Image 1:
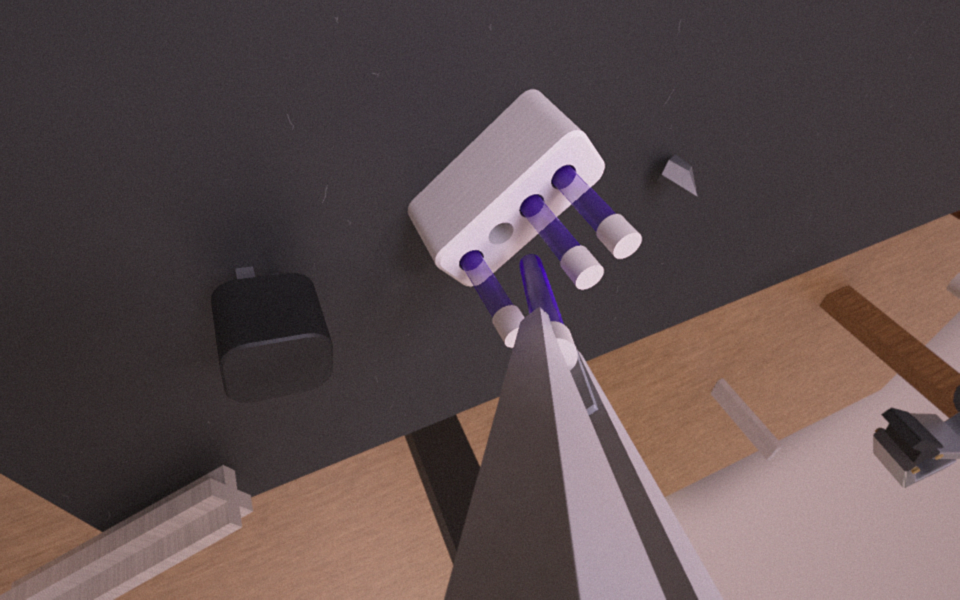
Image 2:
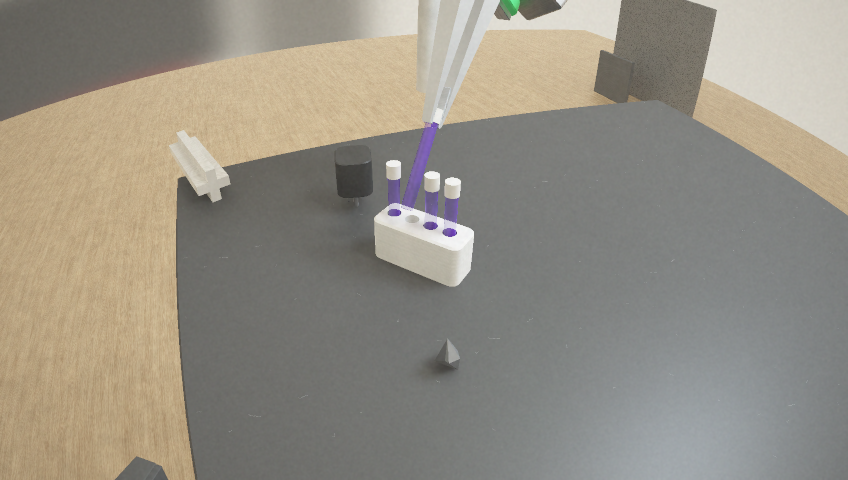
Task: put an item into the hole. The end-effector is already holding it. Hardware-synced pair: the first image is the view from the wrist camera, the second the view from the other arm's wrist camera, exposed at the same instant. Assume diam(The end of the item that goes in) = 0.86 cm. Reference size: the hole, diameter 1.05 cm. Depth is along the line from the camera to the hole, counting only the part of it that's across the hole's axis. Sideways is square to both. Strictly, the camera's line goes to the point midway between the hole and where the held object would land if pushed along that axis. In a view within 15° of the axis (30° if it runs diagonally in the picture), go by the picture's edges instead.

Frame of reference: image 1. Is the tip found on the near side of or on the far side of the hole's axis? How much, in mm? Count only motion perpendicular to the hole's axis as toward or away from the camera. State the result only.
Far side, 8.6 mm
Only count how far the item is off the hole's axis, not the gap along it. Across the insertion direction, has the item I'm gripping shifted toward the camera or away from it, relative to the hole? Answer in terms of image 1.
It has shifted away from the camera.
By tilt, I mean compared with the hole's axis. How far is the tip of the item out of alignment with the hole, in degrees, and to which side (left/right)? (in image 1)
7 degrees, right
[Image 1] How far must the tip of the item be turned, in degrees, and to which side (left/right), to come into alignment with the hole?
7 degrees, left
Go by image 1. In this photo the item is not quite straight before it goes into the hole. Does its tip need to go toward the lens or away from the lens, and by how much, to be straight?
Toward the lens, 34°
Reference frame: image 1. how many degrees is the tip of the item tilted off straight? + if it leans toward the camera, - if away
-34°
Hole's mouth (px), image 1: [501, 233]
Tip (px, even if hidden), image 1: [530, 264]
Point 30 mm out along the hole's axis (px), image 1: [538, 286]
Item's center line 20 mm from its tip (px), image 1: [535, 282]
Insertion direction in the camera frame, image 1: [-0.40, -0.68, 0.61]
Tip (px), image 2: [406, 209]
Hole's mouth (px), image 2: [412, 219]
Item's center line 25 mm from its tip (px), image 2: [416, 174]
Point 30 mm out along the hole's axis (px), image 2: [412, 182]
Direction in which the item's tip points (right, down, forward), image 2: [-0.28, 0.96, 0.09]
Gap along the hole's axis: 13.4 mm
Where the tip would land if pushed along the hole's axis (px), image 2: [406, 225]
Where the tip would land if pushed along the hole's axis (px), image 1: [514, 242]
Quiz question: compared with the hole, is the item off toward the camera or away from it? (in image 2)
Toward it
